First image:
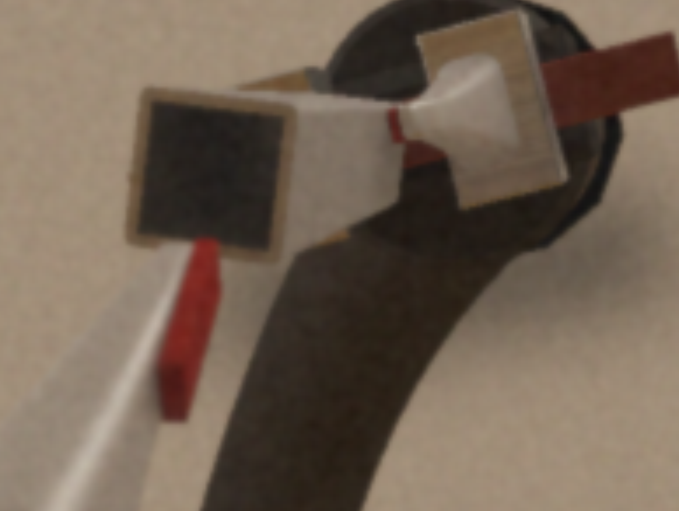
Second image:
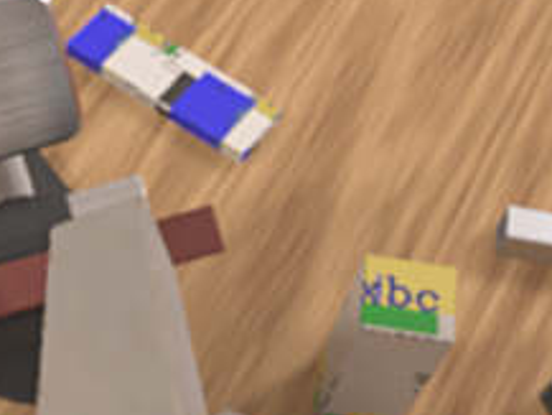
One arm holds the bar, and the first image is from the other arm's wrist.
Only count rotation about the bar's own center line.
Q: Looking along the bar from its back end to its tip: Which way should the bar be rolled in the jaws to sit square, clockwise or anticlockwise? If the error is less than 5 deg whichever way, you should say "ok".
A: clockwise
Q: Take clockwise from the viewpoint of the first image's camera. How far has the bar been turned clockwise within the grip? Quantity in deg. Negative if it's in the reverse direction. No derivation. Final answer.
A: +21.5
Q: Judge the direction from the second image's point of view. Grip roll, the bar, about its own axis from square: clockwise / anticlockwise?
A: anticlockwise
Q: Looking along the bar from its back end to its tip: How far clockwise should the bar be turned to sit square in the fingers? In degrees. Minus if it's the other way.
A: +21.5
